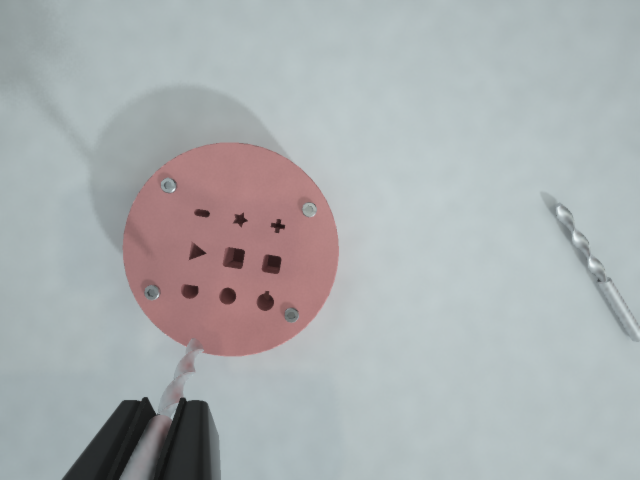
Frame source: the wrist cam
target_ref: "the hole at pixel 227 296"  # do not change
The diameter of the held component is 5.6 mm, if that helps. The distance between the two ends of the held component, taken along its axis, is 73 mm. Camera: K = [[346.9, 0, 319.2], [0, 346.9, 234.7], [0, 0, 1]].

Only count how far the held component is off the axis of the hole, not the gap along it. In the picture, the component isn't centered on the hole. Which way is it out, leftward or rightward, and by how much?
Leftward, 5.1 mm
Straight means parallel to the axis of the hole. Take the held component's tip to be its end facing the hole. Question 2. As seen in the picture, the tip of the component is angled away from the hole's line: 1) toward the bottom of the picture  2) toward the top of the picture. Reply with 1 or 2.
2
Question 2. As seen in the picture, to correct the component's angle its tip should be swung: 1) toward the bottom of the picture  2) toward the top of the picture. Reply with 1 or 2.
1
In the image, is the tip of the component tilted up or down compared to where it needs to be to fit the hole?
up
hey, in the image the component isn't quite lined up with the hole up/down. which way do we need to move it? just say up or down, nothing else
up
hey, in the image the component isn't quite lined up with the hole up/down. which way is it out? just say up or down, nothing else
down
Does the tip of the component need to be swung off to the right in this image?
Yes.
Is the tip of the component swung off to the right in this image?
No.
